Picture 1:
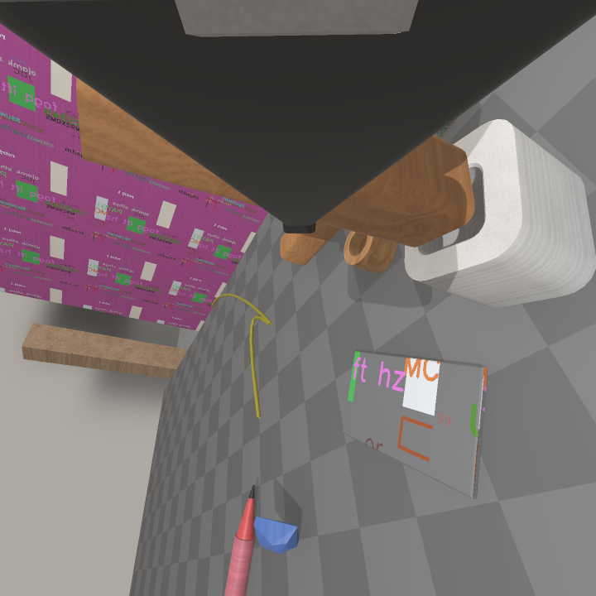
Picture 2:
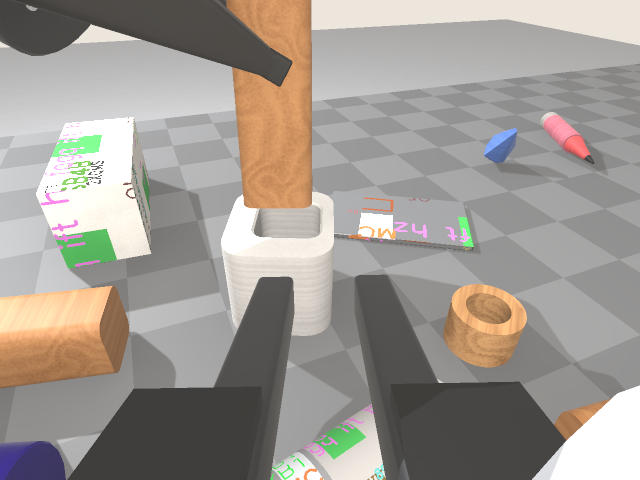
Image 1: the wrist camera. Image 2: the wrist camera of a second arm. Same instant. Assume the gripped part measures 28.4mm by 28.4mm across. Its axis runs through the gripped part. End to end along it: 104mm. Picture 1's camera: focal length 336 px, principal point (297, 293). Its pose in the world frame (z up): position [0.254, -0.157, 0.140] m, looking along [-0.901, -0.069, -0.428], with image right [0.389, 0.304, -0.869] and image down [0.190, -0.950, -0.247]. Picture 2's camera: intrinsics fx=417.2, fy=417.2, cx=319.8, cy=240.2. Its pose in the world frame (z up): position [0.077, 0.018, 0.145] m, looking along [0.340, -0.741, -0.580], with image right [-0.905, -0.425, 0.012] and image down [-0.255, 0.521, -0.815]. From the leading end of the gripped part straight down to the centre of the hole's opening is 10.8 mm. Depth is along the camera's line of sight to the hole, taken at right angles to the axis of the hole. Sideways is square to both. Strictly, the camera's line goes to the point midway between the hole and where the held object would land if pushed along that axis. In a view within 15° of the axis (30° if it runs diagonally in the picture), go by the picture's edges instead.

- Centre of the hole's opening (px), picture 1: (445, 211)
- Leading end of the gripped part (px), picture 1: (433, 200)
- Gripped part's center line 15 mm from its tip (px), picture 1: (402, 188)
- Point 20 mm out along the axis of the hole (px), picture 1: (406, 191)
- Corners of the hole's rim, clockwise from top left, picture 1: (416, 196), (479, 159), (483, 231), (415, 258)
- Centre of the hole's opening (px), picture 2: (288, 218)
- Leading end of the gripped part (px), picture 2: (279, 195)
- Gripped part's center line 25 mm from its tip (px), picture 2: (277, 138)
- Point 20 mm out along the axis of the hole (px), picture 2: (286, 178)
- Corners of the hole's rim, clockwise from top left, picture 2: (260, 201), (320, 202), (319, 237), (251, 235)
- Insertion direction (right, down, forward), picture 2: [-0.01, 0.81, 0.58]
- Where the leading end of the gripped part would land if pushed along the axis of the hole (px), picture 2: (280, 216)
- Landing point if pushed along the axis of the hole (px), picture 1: (454, 211)
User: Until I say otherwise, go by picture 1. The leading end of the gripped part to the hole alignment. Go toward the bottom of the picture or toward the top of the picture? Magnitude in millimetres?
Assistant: Down, 1.6 mm
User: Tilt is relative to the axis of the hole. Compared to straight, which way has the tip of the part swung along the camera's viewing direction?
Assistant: Away from the camera
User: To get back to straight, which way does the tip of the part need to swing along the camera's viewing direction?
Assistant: Toward the camera
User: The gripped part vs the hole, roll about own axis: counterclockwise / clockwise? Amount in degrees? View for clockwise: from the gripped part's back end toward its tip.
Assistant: Counterclockwise, 2°
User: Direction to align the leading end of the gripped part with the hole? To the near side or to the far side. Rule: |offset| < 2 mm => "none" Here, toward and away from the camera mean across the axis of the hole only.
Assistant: Far side
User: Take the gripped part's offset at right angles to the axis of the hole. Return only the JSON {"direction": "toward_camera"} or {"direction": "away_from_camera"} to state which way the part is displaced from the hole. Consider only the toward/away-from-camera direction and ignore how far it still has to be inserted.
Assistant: {"direction": "toward_camera"}
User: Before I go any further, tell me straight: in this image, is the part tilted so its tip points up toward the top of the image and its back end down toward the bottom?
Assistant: Yes
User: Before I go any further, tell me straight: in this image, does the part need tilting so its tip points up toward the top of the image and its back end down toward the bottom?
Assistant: No
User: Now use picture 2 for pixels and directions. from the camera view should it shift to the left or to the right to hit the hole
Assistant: to the right
